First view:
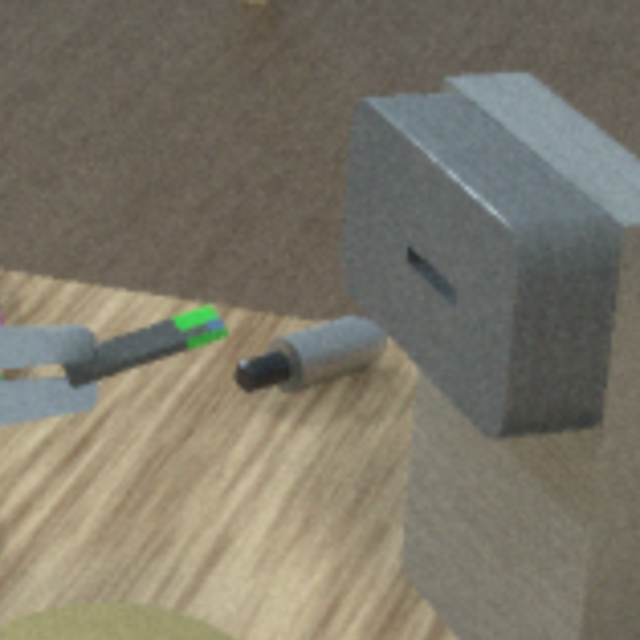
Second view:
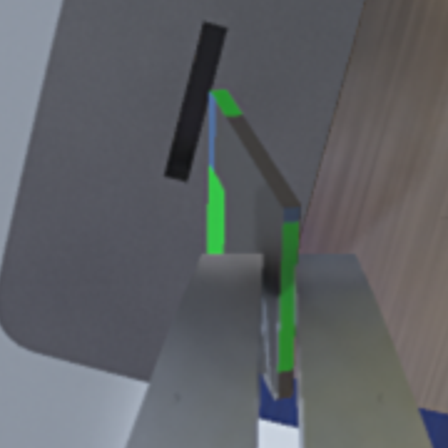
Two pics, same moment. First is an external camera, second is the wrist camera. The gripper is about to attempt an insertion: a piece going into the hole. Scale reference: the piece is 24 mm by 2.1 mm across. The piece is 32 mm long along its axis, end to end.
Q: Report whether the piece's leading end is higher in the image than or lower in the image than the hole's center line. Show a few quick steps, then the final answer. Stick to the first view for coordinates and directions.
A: Leading end at (219, 320), hole at (431, 276)
Gap along the axis ≈ 45.5 mm
Pushed straight in, it lands at (429, 301)
Its miss has a component of 24.7 px down in the image
Scale that way ≈ 4.86 px/mm
Offset = 24.7 / 4.86 = 5.1 mm
Answer: Lower
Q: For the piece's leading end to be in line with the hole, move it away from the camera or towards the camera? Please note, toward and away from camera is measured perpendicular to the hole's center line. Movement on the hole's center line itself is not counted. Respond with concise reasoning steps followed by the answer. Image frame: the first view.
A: Leading end at (219, 320), hole at (431, 276)
Gap along the axis ≈ 45.5 mm
Pushed straight in, it lands at (429, 301)
Its miss has a component of 3.9 px away from the camera
Scale that way ≈ 1.89 px/mm
Offset = 3.9 / 1.89 = 2.1 mm
Answer: Towards
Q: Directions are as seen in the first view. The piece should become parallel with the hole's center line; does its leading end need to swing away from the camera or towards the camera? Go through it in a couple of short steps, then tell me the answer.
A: If it were straight, the piece would be seen about 71° from end-on
It's seen about 86° from end-on
Its rear end leans 86 - 71 = 15° away from the camera, so its leading end points towards the camera
Answer: Away
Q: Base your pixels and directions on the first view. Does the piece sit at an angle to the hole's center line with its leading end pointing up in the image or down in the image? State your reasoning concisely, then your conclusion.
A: Leading end at (219, 320)
30 mm back along its center line: (75, 369)
If it were straight, that would be at (74, 333)
The difference has a component of 35.9 px down in the image
At about 5.08 px/mm, that's 35.9 / 5.08 = 7.1 mm
Its rear end leans asin(7.1 / 30) = 14° that way, so its leading end points up in the image
Answer: Up
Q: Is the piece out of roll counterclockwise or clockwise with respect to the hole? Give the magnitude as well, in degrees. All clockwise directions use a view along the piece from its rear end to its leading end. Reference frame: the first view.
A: Counterclockwise, 15 deg
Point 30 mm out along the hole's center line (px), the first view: (294, 288)
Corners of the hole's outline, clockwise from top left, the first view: (408, 243), (457, 291), (455, 309), (406, 261)
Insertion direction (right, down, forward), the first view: [0.90, -0.04, 0.43]
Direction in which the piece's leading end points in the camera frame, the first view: [0.93, -0.30, 0.20]
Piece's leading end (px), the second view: (216, 178)
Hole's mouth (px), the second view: (195, 102)
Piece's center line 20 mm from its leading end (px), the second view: (258, 253)
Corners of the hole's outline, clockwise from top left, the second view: (203, 20), (228, 27), (187, 183), (163, 176)
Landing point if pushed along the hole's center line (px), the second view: (229, 110)
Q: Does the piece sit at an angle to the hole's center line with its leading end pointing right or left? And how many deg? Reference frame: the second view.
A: Left, 16 deg
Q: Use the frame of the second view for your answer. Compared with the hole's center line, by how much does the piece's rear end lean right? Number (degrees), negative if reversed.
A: 16
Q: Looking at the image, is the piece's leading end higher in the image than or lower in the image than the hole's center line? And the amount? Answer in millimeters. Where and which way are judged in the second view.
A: Lower, 1.2 mm
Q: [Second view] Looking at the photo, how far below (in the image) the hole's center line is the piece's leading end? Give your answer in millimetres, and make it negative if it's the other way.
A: 1.2
